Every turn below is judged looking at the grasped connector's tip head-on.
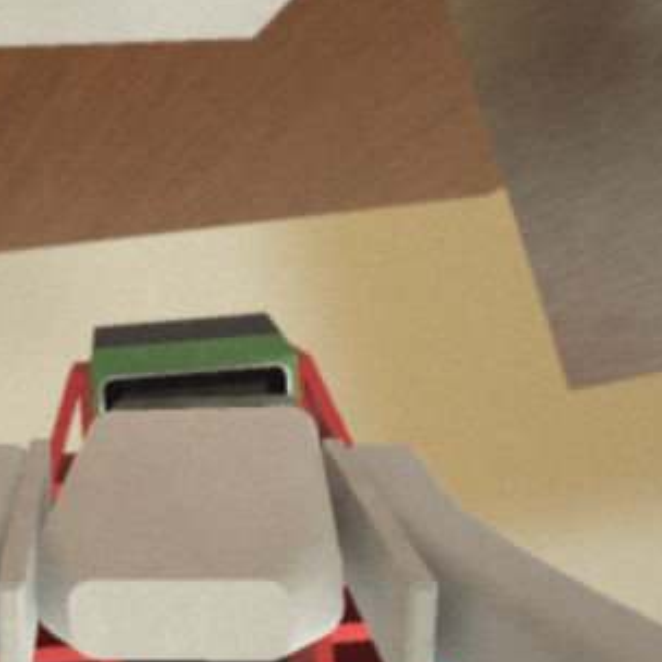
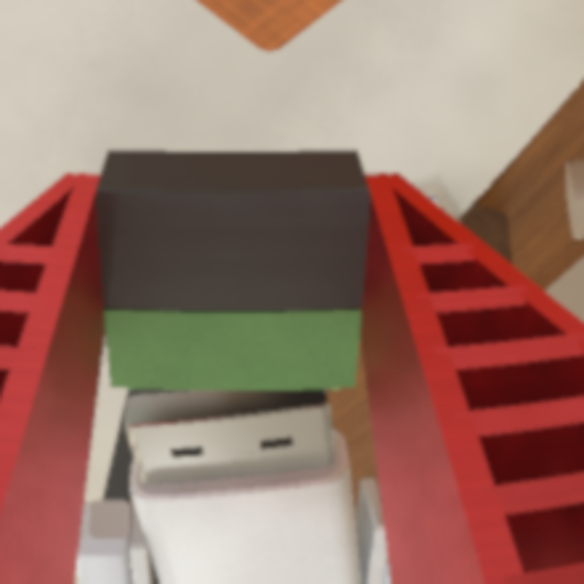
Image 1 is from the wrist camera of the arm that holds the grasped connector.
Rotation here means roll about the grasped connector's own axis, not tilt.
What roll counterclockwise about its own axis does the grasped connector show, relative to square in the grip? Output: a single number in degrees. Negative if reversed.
-4.3
